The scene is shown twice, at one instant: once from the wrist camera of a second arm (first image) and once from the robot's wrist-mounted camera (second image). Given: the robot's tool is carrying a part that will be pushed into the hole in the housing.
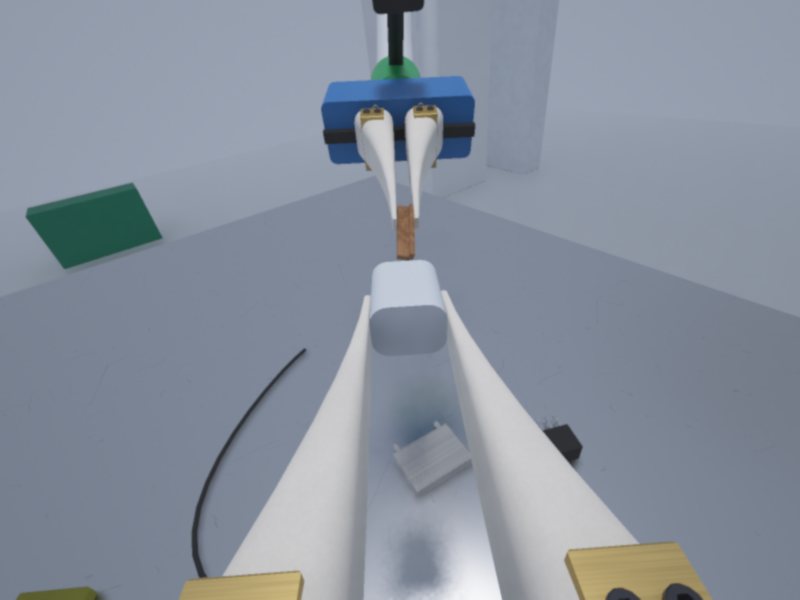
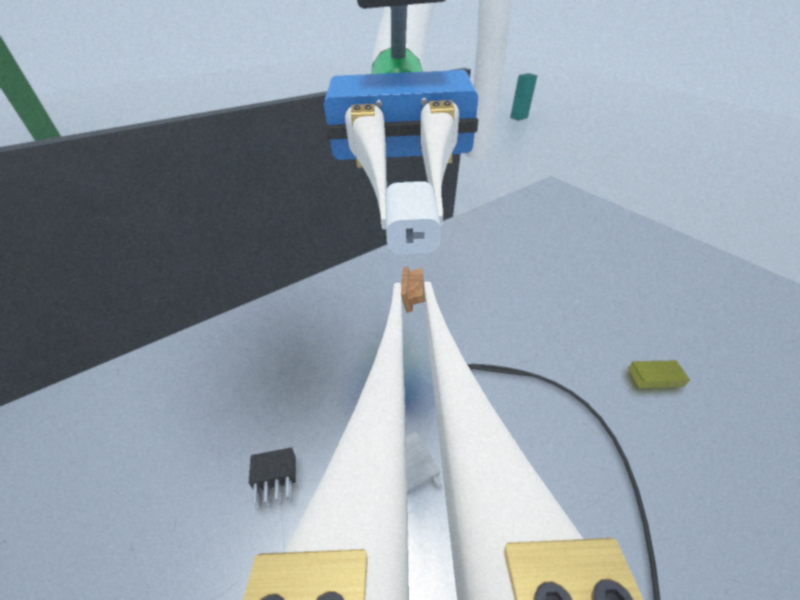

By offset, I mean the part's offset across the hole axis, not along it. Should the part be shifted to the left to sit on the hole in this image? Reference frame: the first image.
Yes

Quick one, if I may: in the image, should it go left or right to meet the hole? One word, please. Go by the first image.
left

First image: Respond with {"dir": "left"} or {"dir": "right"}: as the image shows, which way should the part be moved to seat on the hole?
{"dir": "left"}

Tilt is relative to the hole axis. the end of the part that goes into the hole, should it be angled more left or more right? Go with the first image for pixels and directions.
right

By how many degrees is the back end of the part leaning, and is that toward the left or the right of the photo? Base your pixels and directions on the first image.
4°, toward the right.

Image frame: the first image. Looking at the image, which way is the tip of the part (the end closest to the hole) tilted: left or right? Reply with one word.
left

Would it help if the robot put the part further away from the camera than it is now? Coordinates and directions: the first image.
No

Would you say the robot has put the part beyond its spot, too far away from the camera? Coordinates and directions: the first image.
Yes

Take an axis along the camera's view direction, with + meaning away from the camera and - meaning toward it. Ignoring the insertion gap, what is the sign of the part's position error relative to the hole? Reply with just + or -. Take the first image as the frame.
+

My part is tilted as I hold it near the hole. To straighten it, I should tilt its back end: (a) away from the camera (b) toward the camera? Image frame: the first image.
a

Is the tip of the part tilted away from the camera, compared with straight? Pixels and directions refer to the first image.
Yes
